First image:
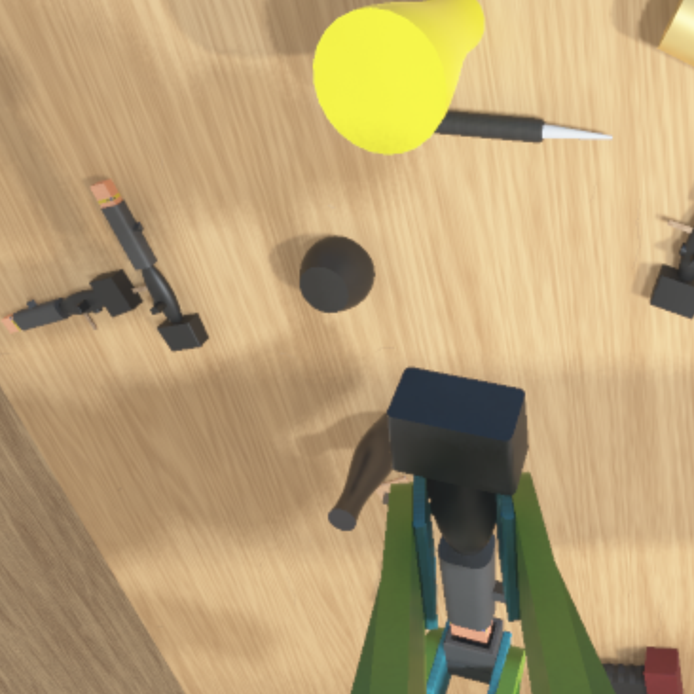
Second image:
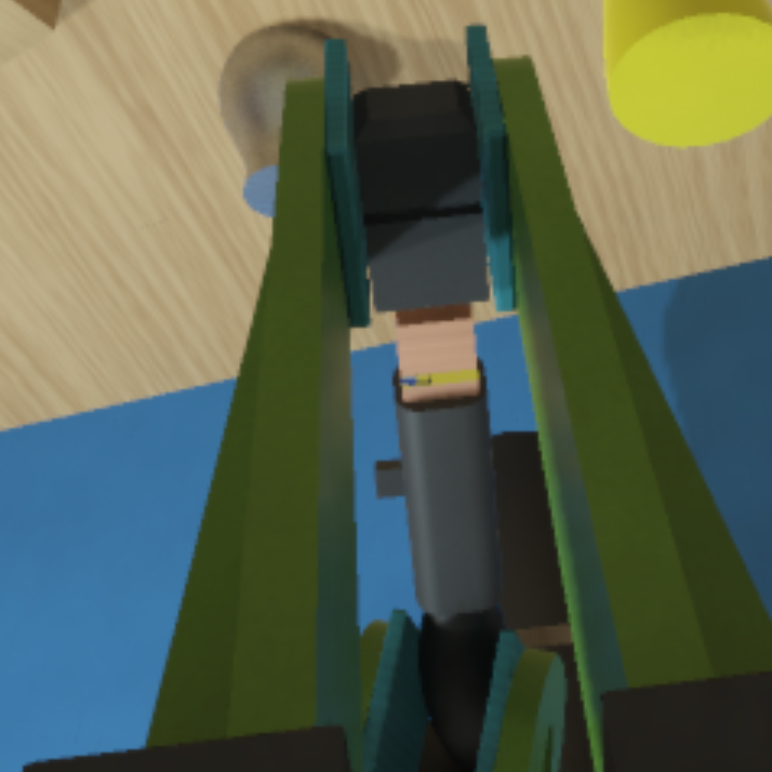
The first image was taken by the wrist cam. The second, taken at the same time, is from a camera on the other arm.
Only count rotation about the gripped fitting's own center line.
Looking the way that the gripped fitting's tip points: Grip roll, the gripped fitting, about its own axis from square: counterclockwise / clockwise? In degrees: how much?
20° clockwise
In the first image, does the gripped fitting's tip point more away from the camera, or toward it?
away
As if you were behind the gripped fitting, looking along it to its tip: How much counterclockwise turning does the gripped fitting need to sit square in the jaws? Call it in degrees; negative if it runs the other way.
20
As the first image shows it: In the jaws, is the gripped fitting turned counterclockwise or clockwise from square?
clockwise
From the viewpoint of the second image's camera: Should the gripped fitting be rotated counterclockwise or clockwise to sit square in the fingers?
clockwise
